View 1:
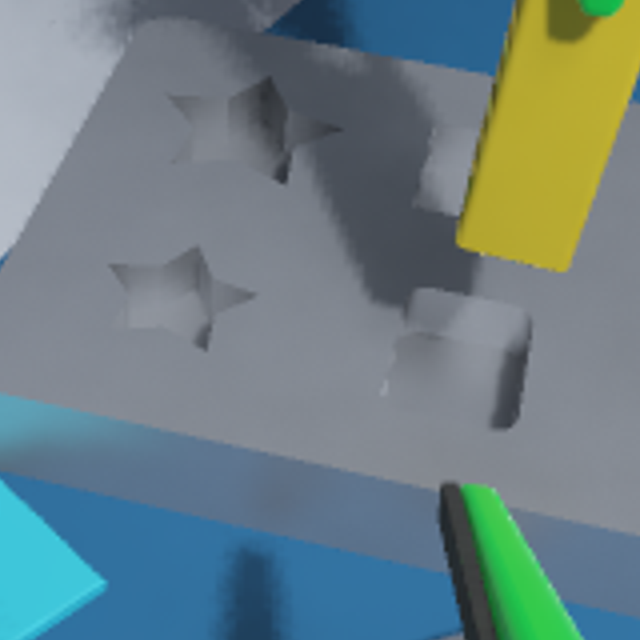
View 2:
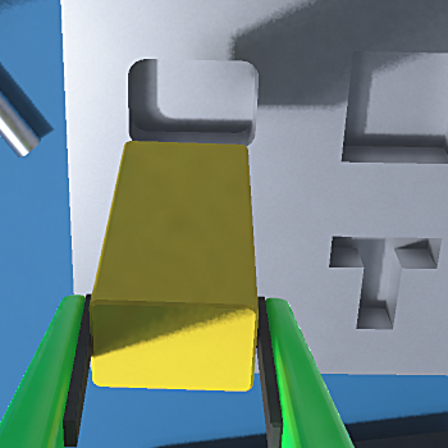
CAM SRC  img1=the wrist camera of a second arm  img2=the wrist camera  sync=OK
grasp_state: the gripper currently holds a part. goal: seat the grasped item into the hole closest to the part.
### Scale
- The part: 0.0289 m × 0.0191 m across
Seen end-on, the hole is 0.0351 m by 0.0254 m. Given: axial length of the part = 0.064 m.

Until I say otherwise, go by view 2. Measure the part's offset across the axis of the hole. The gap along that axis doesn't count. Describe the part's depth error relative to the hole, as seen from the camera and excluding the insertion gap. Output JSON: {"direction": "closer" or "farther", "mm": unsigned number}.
{"direction": "farther", "mm": 4.2}

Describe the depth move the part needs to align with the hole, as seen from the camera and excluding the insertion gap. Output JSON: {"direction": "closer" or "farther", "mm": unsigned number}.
{"direction": "closer", "mm": 4.2}

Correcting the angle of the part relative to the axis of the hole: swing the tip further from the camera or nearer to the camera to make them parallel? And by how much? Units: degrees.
Further, 3°

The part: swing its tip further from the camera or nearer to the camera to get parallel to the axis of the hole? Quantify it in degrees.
Further, 3°

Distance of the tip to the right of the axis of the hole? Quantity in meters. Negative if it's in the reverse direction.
-0.0021

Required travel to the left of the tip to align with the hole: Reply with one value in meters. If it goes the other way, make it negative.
-0.0021

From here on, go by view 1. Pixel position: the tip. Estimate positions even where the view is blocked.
(519, 207)

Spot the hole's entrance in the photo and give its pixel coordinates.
(460, 355)

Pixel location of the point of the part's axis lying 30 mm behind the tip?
(565, 61)

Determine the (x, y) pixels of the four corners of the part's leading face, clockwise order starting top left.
(479, 146), (579, 170), (564, 273), (456, 247)

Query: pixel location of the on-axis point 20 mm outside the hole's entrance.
(478, 277)

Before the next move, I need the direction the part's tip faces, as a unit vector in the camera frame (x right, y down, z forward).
[-0.10, 0.68, 0.73]

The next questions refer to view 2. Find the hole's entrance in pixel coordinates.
(192, 105)

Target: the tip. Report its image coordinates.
(185, 178)

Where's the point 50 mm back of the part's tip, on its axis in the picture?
(176, 300)

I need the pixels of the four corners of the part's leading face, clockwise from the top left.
(126, 141), (246, 145), (242, 213), (127, 209)

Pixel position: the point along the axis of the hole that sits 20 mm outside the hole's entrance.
(193, 132)

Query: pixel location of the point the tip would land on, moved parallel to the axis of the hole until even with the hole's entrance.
(185, 119)

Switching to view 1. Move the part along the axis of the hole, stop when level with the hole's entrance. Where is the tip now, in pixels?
(481, 367)
